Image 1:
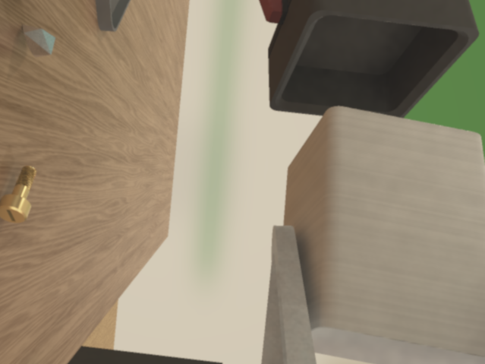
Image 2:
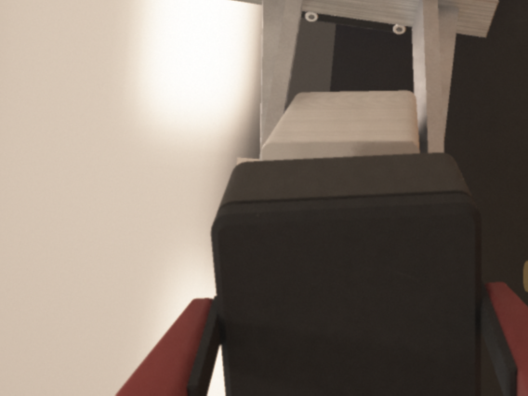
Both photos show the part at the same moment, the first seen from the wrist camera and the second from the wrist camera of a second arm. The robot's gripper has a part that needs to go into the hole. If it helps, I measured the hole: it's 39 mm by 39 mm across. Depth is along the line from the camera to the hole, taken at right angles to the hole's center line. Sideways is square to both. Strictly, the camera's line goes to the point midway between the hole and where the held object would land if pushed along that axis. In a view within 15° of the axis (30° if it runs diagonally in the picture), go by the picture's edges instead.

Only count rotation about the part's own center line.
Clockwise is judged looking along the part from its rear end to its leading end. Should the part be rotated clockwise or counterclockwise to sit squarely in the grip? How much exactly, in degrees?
Counterclockwise, 10.4°
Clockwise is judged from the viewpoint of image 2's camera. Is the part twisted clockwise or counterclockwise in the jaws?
Counterclockwise
